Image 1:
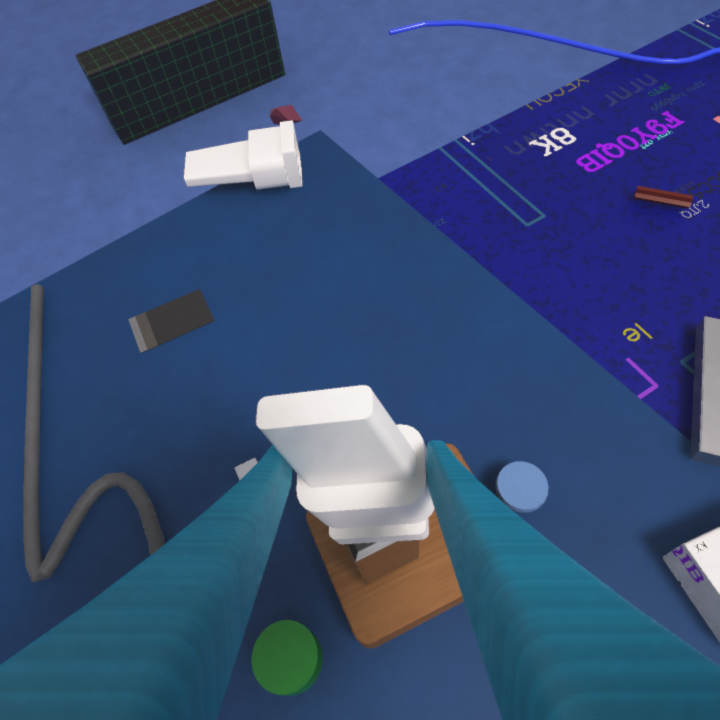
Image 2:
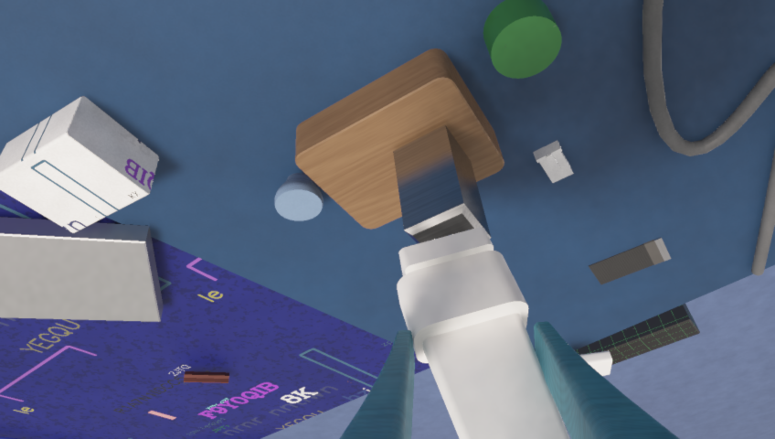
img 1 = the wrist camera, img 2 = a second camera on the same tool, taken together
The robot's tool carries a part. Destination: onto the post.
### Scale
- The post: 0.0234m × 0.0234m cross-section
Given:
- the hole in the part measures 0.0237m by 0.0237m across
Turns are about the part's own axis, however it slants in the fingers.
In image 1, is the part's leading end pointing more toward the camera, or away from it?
away
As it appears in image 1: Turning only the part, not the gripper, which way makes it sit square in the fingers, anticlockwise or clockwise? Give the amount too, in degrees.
0.5° clockwise
